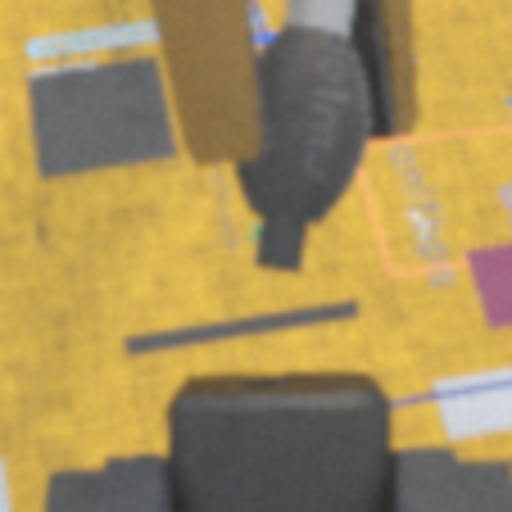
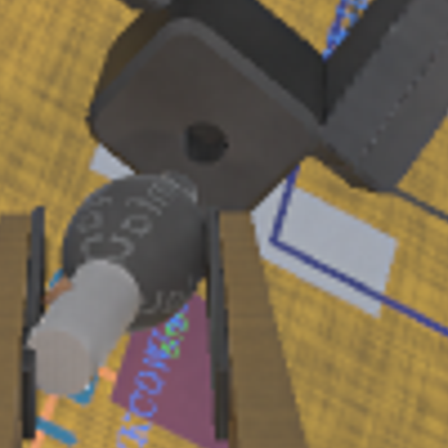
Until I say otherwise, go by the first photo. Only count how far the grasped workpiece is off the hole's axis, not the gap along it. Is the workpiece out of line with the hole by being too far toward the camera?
No
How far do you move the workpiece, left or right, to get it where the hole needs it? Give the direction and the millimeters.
1 mm left
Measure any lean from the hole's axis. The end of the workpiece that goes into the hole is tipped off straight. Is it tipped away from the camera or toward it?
toward
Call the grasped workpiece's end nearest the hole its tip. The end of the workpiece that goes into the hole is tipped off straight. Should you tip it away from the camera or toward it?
away
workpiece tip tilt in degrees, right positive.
-10.3
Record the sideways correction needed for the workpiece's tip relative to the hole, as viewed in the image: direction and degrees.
Right, 10.3°
